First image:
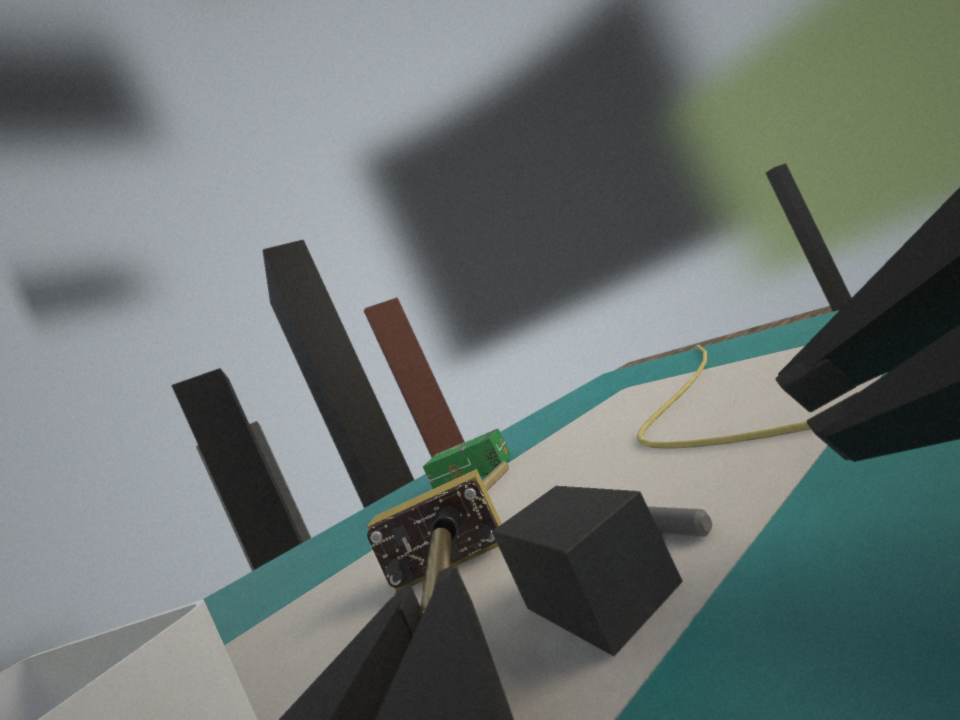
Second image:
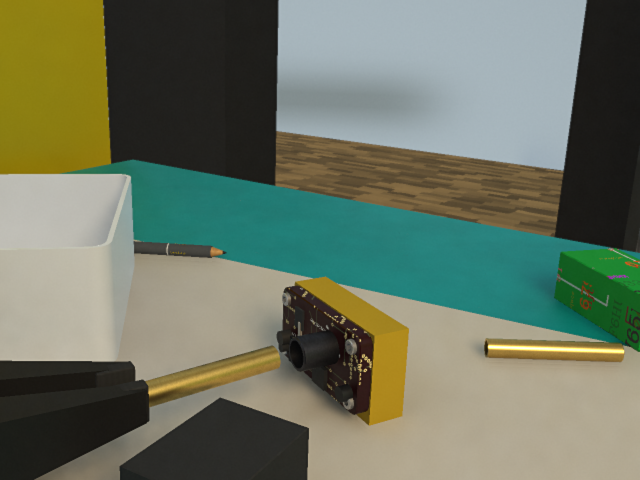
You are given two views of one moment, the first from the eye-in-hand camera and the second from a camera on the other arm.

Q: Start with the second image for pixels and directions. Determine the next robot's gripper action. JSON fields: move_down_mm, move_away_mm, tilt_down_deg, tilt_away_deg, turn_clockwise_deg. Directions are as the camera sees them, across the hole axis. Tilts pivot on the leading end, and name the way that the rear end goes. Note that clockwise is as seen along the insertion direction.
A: {"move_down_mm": 0.9, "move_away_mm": 0.2, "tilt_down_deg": -4, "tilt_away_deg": 3, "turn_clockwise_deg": 0}
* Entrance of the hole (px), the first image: (444, 531)
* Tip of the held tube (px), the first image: (440, 538)
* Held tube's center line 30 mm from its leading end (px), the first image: (438, 566)
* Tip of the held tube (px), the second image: (274, 357)
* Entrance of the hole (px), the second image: (296, 354)
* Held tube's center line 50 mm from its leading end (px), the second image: (160, 390)
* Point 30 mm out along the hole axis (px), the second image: (230, 368)
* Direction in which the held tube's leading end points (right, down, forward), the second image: [0.83, -0.16, 0.54]
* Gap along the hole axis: 10 mm
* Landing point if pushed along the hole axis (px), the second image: (296, 352)
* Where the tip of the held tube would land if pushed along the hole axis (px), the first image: (443, 529)
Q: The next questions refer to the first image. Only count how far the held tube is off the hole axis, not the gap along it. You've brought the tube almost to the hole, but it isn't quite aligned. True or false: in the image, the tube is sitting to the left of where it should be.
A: True
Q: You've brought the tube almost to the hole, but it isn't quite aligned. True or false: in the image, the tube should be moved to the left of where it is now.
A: False
